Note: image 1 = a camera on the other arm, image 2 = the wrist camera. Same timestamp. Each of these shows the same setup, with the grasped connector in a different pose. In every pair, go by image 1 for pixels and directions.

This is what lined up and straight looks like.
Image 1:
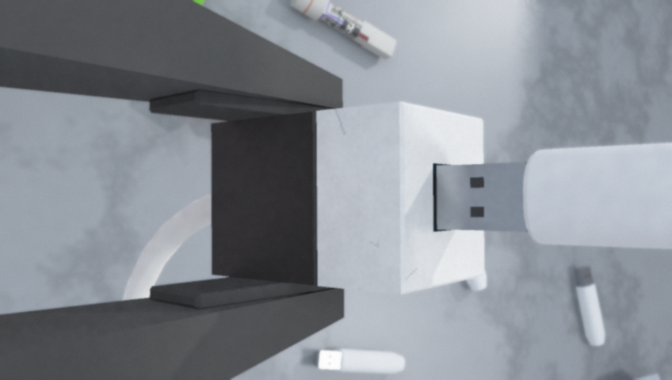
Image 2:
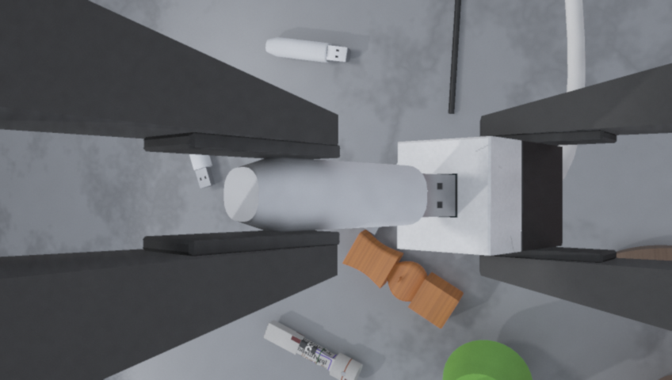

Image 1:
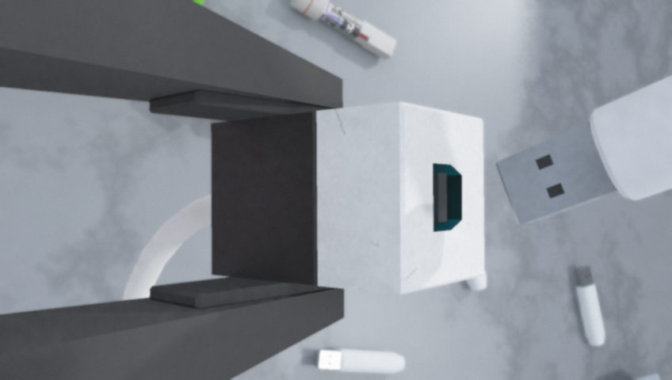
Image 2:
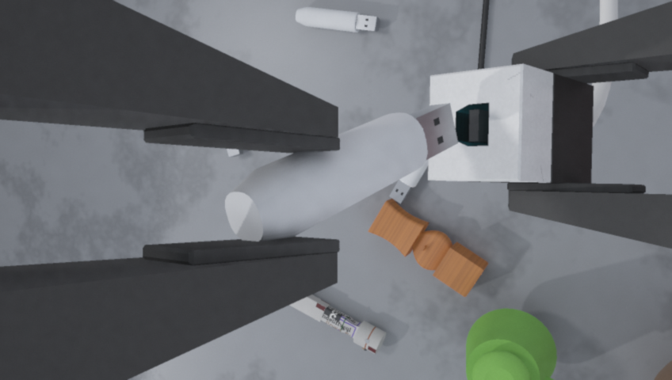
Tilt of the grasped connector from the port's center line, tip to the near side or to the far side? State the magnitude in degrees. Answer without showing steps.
1 degree to the far side

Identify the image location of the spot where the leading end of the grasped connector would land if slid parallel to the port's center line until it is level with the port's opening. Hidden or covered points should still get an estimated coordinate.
(455, 193)

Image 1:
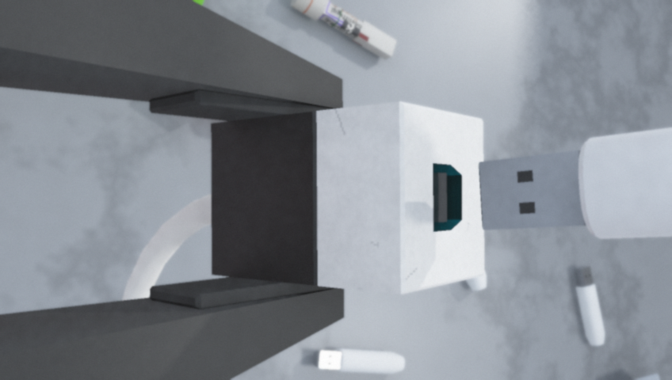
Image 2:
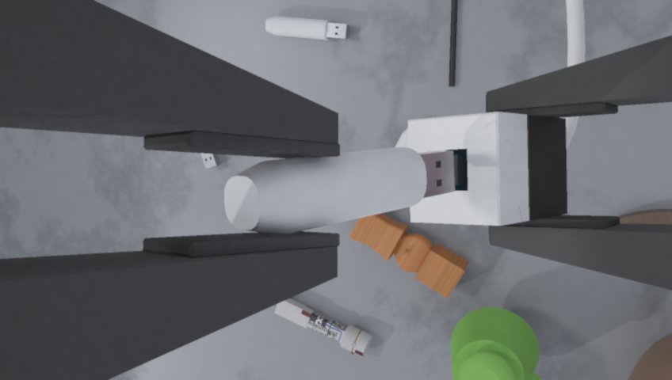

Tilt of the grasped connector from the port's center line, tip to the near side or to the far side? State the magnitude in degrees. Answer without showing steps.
0 degrees

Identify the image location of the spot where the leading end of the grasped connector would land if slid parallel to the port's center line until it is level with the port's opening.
(442, 197)

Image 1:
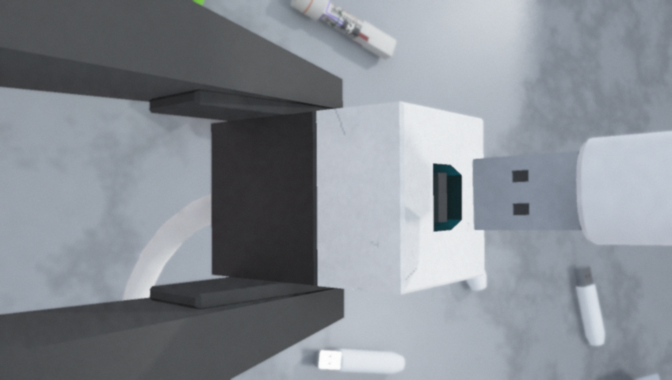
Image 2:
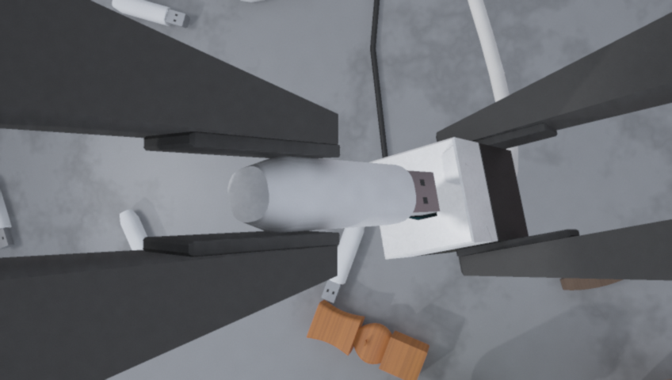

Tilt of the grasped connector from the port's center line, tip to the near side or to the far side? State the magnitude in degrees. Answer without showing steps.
0 degrees

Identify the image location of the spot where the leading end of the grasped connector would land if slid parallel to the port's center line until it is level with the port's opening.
(428, 195)
